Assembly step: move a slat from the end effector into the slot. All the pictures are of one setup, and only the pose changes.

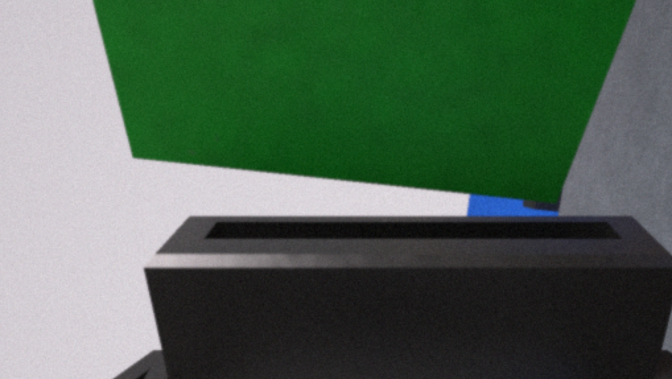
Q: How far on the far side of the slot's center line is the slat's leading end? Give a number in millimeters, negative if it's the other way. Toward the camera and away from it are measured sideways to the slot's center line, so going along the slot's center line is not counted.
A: 1
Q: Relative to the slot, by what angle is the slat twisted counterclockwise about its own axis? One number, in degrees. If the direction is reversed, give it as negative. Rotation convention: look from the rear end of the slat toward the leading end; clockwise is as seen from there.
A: 0
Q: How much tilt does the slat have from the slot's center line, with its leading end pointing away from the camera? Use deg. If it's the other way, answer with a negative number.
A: 21
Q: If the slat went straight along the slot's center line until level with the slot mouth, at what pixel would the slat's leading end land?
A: (353, 227)

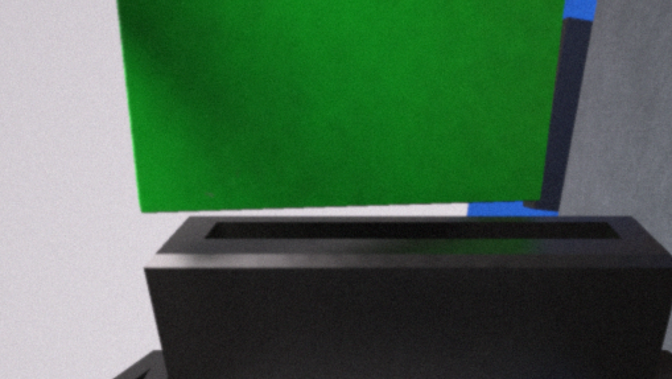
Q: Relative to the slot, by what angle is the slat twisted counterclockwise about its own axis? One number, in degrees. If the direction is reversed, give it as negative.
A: 24
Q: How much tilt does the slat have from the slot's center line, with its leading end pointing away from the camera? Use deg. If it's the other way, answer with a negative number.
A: -8
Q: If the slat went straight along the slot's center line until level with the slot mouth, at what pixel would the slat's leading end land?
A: (360, 230)

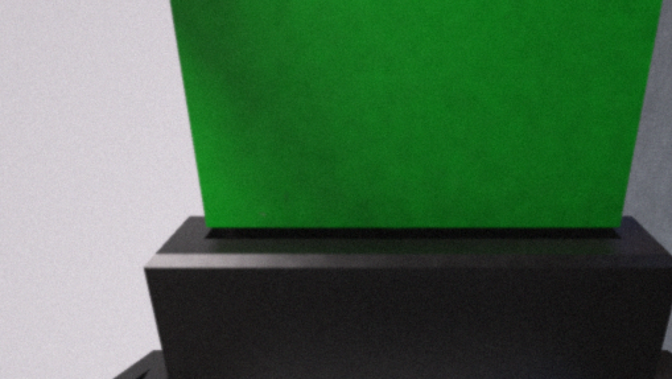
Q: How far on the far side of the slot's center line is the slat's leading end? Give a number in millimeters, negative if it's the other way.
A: 0
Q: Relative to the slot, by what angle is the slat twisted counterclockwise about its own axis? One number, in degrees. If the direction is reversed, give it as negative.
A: 0
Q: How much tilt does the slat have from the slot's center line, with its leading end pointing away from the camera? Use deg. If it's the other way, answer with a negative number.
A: 0
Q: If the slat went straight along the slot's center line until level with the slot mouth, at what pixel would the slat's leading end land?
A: (412, 230)

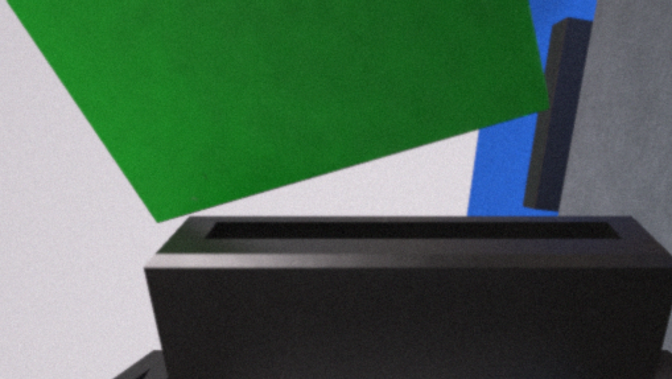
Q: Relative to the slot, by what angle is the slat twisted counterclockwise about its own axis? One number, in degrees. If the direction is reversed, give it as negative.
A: -10
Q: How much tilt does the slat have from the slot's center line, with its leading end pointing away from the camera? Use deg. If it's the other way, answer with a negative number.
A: 8
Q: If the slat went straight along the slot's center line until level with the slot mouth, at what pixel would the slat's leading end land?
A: (339, 230)

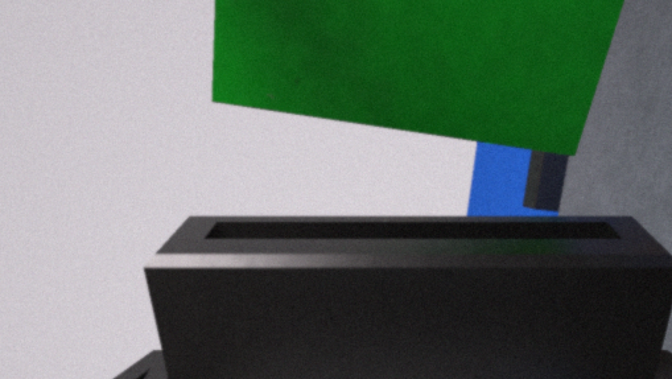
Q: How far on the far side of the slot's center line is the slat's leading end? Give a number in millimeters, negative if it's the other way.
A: 15
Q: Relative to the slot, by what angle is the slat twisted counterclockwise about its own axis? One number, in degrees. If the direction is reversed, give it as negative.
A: 11
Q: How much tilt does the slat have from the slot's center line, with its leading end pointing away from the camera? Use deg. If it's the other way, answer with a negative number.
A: -1
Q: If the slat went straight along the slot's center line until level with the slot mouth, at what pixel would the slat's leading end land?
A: (403, 198)

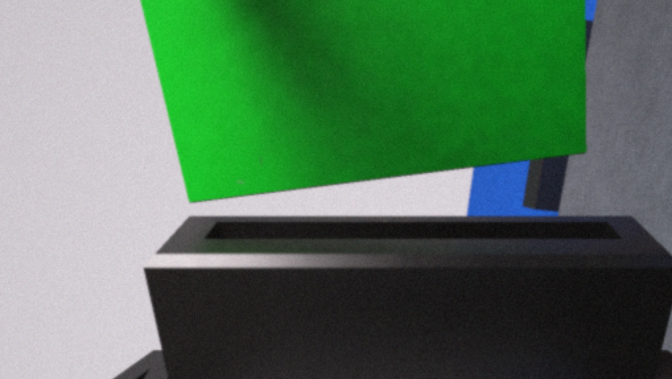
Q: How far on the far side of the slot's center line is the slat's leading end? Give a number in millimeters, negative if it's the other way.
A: 6
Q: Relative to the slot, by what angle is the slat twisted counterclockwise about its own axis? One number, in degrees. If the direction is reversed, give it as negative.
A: 1
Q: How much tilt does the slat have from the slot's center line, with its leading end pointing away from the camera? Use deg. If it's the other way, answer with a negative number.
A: -9
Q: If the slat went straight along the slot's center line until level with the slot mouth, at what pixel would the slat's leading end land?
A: (386, 216)

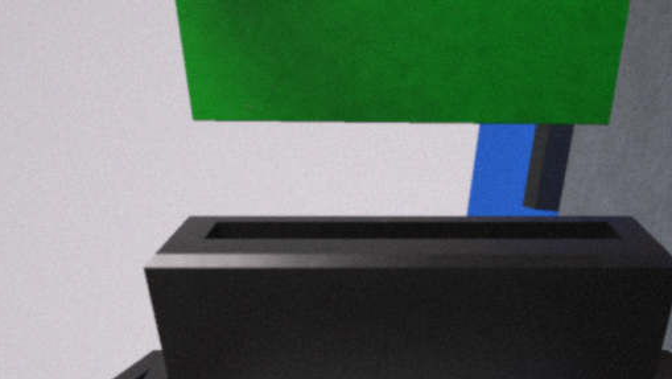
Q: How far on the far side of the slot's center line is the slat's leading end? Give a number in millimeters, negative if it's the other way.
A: 7
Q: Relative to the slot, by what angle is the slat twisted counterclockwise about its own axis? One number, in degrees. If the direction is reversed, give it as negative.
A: 0
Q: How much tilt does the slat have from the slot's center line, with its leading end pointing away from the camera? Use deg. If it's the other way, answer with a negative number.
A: -1
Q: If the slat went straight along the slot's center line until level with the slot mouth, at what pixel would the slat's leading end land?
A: (400, 215)

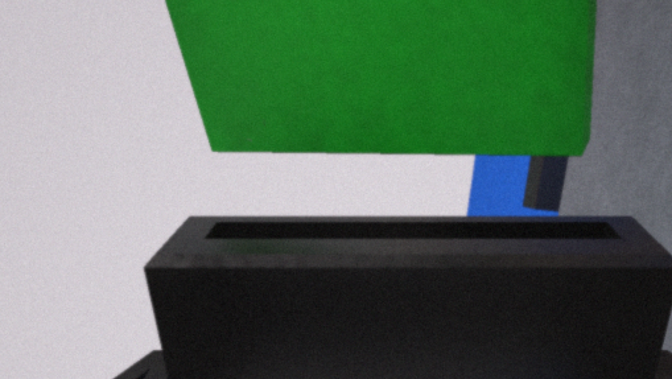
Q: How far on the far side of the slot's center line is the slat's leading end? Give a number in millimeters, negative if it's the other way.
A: 6
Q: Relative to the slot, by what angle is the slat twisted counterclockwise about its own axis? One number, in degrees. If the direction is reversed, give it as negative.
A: -24
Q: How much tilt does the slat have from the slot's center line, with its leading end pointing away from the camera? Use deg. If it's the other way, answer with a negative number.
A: 5
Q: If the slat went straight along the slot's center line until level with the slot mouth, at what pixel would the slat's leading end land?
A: (382, 216)
